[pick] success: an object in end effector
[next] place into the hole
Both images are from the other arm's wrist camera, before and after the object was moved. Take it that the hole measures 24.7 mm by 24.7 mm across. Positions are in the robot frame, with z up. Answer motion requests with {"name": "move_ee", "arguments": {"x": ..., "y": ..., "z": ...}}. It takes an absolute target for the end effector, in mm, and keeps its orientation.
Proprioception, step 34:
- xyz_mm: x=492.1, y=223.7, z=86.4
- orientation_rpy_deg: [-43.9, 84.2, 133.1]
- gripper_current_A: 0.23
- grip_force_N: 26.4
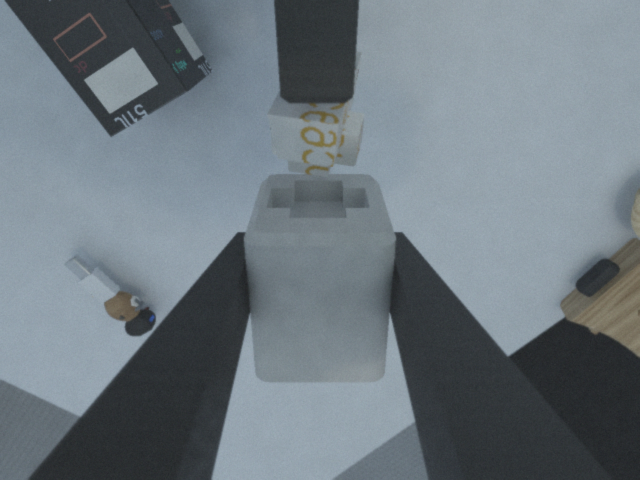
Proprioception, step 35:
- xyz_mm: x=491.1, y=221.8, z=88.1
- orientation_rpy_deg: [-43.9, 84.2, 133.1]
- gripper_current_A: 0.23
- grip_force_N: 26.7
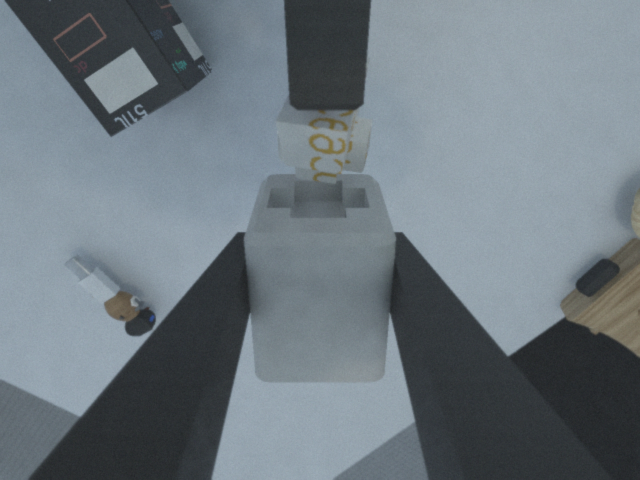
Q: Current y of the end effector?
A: 221.8 mm
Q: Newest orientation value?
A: [-43.9, 84.2, 133.1]
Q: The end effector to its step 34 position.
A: {"name": "move_ee", "arguments": {"x": 492.1, "y": 223.7, "z": 86.4}}
